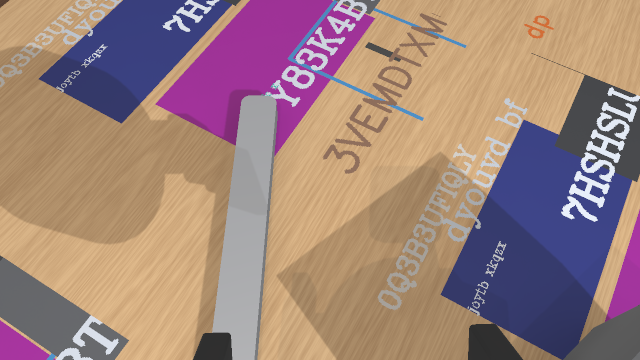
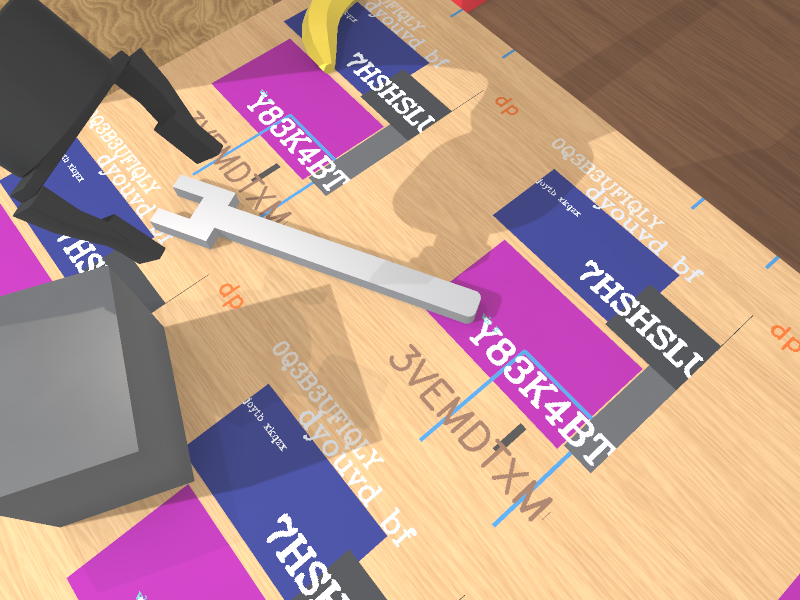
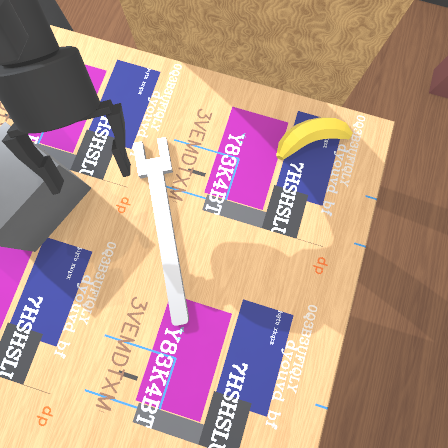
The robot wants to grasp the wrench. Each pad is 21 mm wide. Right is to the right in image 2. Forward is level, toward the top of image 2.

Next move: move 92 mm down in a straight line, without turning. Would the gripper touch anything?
Yes.
